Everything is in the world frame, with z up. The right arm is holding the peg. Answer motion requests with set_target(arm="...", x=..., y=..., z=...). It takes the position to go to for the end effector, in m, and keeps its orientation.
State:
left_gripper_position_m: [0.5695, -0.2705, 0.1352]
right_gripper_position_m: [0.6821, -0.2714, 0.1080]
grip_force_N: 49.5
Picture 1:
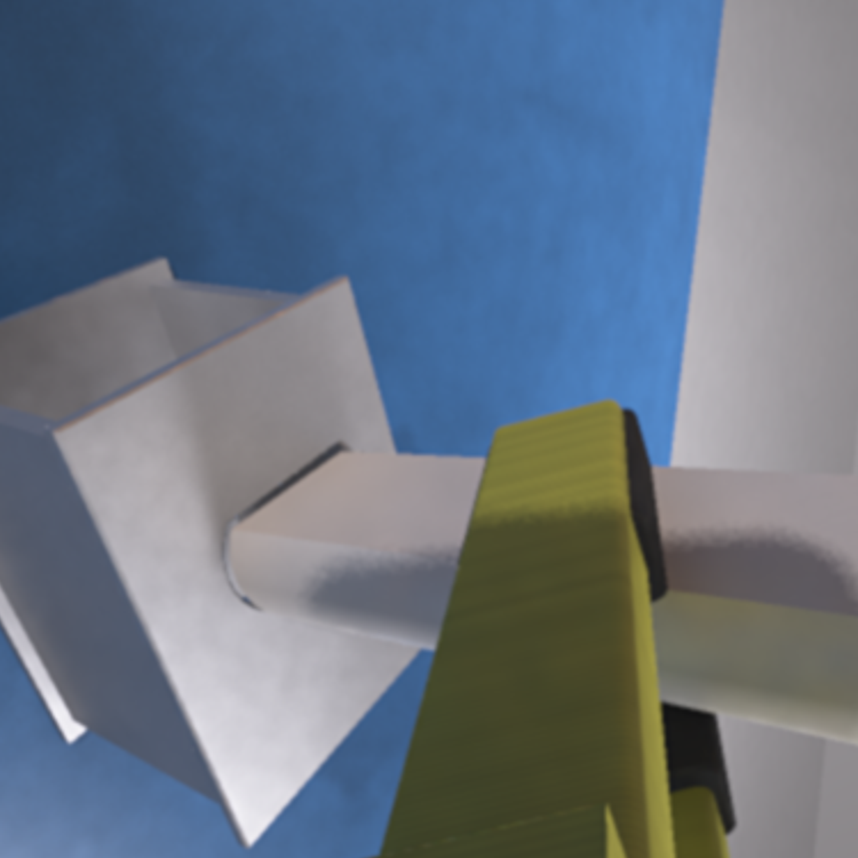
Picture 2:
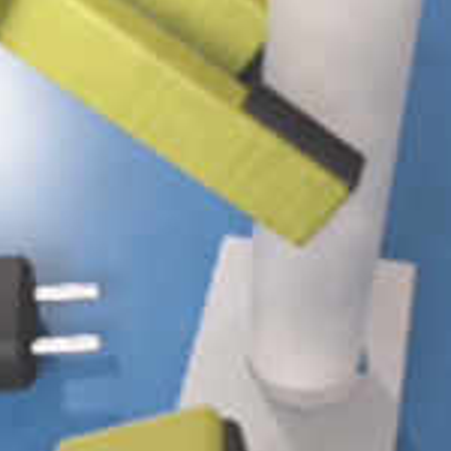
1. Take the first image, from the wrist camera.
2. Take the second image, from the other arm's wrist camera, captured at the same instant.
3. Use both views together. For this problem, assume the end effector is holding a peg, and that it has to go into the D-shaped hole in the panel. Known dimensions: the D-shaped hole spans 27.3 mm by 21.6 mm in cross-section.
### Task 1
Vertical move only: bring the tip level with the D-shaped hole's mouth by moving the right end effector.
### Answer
set_target(arm="right", x=0.6821, y=-0.2714, z=0.1066)
